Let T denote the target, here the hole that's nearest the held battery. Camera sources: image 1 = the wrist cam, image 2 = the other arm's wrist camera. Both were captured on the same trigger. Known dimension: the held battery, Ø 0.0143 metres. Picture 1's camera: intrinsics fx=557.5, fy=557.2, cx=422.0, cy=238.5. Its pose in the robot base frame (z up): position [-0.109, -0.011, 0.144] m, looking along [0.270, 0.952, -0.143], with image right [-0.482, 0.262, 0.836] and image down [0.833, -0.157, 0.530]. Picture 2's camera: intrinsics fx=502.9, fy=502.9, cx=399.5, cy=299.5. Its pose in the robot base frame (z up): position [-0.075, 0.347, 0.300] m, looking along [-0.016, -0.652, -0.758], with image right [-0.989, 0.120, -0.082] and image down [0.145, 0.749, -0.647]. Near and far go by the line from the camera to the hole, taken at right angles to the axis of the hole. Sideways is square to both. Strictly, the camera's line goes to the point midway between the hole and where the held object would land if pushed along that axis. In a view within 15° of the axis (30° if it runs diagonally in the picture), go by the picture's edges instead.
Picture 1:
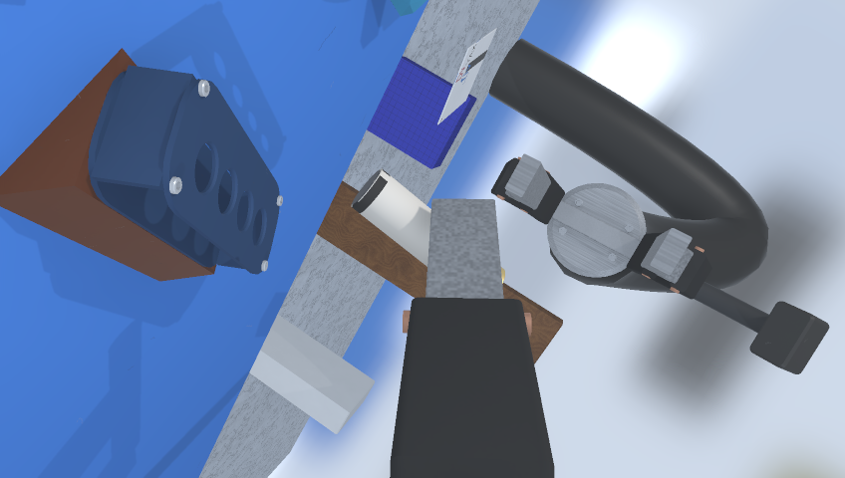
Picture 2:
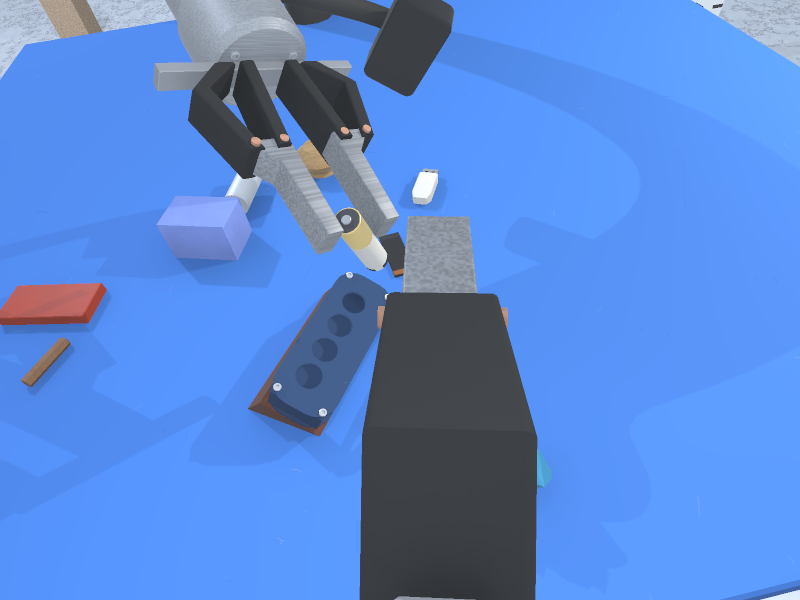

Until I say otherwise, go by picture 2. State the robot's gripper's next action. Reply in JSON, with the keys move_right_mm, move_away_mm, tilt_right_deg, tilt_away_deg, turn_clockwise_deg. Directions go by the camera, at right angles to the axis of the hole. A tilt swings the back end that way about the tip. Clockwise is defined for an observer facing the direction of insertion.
{"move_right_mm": -0.5, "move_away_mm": -2.3, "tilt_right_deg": 25, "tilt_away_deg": 24, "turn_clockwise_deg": 0}
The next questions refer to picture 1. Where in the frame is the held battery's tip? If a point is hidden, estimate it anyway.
[365, 187]
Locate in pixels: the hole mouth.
[207, 168]
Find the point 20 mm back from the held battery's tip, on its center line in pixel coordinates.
[417, 228]
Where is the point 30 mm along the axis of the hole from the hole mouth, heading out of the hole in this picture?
[306, 182]
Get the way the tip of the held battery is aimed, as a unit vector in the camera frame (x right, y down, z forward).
[-0.75, -0.60, -0.25]
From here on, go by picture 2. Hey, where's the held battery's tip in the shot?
[376, 259]
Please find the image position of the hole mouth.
[354, 302]
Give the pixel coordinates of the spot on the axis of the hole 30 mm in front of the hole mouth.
[366, 278]
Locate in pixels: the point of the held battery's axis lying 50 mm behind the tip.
[346, 220]
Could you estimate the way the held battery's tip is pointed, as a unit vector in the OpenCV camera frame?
[0.24, 0.30, 0.92]
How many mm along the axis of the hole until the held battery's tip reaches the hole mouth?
48 mm
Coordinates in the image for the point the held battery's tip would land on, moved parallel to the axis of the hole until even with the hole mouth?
[356, 300]
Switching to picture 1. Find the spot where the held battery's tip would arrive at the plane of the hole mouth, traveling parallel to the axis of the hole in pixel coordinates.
[204, 164]
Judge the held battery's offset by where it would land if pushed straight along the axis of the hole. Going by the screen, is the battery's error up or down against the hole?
The error is up on the screen.
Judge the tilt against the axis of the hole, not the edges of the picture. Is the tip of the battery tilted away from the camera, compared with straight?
No
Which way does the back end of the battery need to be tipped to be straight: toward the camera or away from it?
The back end needs to be tipped toward the camera.
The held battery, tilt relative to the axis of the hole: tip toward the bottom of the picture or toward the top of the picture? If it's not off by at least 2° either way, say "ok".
Up
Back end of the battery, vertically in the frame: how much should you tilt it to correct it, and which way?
31°, up
